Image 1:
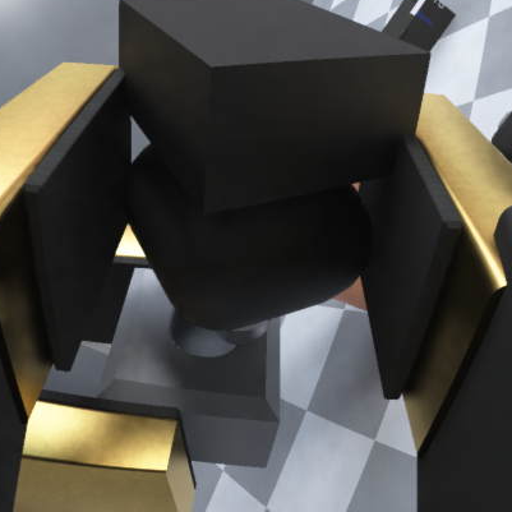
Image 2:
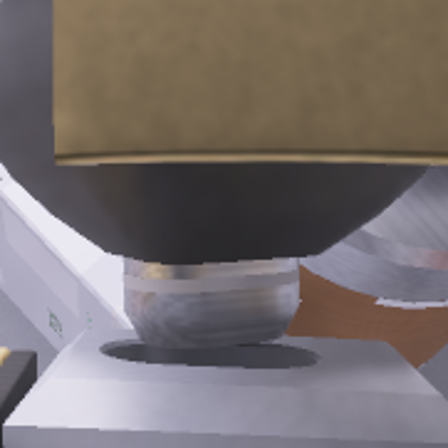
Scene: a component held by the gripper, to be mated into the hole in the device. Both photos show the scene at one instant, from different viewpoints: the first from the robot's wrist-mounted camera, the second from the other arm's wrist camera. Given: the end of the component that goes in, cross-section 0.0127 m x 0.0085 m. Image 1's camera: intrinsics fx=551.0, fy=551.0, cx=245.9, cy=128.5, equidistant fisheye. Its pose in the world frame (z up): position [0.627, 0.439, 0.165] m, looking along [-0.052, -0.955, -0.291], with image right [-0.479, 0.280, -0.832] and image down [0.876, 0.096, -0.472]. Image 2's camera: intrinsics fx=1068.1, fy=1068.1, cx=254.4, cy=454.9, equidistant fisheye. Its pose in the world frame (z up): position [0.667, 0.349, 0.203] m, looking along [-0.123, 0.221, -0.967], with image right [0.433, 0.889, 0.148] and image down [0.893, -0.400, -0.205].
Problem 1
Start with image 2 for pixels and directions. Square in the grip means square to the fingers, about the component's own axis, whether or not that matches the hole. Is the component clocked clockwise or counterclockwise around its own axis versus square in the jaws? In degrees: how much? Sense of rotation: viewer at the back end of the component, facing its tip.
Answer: 29° counterclockwise
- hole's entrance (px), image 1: (207, 318)
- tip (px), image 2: (212, 336)
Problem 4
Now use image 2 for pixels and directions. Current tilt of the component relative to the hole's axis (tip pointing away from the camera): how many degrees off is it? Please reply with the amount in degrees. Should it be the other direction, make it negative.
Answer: 2
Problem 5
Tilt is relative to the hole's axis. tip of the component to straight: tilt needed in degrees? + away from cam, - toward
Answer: -2°
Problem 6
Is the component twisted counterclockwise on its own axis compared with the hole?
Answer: yes
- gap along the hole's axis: 0.5 mm
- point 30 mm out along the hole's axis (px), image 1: (225, 144)
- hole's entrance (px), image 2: (210, 352)
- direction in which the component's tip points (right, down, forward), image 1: [-0.08, 0.91, 0.40]
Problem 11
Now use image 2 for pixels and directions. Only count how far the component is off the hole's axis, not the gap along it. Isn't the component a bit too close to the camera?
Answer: No
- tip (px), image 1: (232, 320)
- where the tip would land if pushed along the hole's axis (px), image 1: (232, 322)
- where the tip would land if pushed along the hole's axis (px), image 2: (212, 343)
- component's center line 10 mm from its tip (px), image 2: (211, 196)
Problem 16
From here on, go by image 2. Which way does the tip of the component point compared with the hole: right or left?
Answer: Right
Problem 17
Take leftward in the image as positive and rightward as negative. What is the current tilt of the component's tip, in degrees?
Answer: -3°
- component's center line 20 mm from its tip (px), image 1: (242, 208)
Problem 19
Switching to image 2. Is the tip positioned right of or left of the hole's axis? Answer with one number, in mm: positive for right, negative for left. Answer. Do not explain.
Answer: 0.1
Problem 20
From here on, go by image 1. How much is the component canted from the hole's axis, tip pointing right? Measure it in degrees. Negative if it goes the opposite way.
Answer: 2
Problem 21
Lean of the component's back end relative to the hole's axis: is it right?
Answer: no
